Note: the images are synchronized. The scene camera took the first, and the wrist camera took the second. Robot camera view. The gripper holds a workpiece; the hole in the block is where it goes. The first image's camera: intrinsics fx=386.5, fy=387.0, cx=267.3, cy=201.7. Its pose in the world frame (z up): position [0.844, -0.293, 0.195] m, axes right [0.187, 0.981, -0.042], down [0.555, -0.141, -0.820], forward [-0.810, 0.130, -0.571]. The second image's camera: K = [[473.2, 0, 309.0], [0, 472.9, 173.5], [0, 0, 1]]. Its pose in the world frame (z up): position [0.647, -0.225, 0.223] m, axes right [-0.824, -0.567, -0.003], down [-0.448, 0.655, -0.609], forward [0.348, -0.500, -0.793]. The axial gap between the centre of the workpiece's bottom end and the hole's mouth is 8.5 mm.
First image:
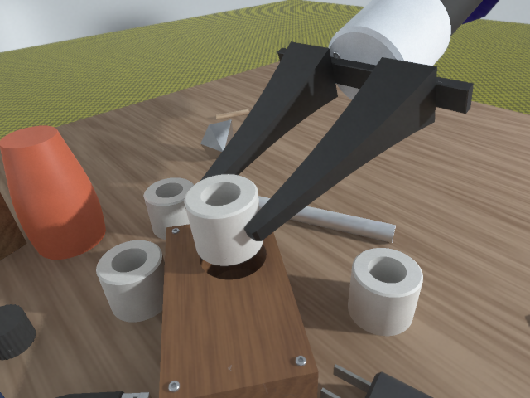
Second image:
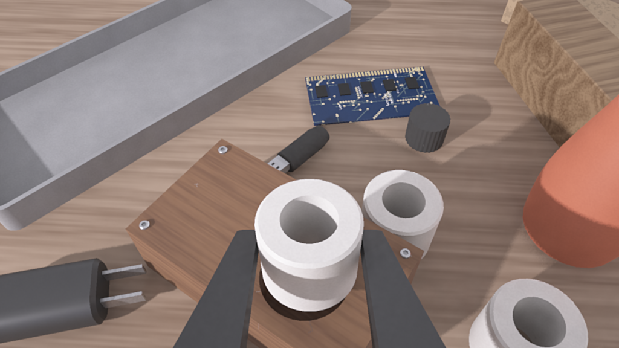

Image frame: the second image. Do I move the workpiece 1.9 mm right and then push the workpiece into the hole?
No. That move goes the wrong way. Tilt the workpiece's tail end 3° towards the camera, pivoting on its leading end. Move the workpiece 1.9 mm left. Then slide it straight in.
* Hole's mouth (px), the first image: [233, 255]
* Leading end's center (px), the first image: [229, 240]
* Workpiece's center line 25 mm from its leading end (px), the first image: [222, 201]
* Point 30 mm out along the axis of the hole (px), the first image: [227, 208]
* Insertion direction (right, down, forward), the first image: [0.04, 0.82, 0.57]
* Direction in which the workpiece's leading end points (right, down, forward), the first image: [0.08, 0.79, 0.60]
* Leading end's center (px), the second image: [309, 266]
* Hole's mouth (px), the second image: [304, 276]
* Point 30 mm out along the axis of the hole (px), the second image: [303, 236]
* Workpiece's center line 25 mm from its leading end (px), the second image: [309, 227]
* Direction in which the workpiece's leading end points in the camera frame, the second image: [0.01, 0.65, 0.76]
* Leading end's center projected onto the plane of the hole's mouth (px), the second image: [309, 276]
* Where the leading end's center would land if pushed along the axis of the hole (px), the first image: [231, 253]
